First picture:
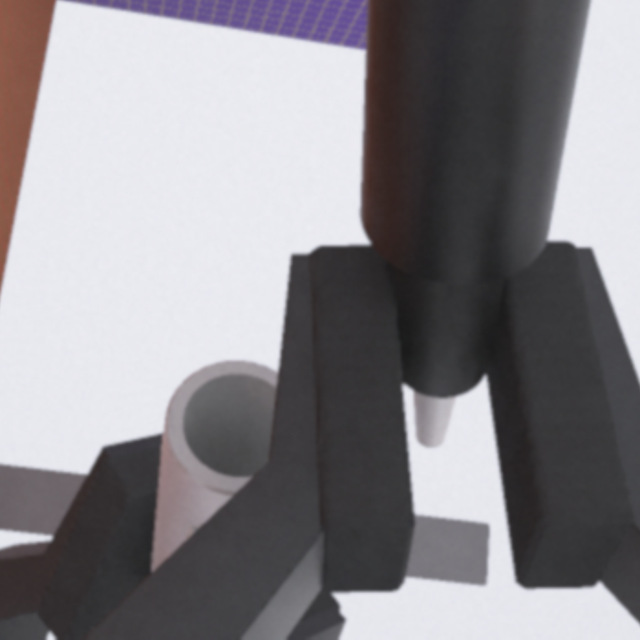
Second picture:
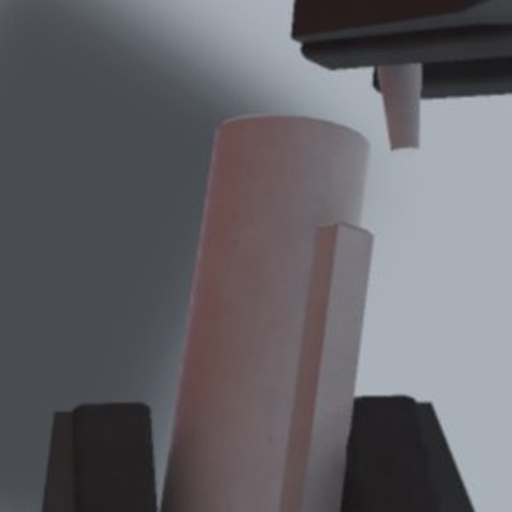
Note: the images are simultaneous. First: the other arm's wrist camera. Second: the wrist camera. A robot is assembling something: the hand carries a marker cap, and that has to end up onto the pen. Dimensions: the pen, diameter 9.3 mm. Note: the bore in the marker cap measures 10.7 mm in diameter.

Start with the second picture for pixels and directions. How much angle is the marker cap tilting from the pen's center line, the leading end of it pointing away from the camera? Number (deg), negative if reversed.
3.0
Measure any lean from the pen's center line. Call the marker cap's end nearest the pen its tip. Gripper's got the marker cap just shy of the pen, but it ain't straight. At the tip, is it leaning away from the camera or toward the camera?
Away
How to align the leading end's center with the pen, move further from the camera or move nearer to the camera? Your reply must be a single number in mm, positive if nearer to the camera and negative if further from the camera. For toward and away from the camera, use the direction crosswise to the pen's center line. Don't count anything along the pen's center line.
-14.5
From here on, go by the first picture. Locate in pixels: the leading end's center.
(239, 423)
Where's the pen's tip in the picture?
(430, 435)
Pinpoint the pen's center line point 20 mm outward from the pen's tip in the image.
(417, 551)
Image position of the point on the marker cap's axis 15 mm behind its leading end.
(226, 493)
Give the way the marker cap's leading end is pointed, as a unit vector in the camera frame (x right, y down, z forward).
[0.11, -0.67, -0.73]
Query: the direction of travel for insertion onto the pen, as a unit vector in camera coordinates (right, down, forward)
[-0.02, -0.77, -0.64]
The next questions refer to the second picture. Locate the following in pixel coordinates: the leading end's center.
(292, 138)
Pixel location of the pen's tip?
(405, 151)
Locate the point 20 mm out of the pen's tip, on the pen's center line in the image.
(419, 348)
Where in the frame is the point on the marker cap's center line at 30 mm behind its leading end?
(247, 467)
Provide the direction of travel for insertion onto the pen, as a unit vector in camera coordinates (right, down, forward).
[-0.03, -0.99, 0.15]
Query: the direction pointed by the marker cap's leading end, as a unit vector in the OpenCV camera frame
[0.16, -0.98, 0.15]
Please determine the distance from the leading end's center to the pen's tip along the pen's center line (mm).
1.4 mm
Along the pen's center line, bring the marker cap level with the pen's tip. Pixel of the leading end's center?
(292, 123)
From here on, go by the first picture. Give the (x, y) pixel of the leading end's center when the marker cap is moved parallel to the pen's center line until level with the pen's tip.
(238, 414)
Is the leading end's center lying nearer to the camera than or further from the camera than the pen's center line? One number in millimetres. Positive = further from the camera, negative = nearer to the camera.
1.6
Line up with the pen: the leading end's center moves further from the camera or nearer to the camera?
nearer
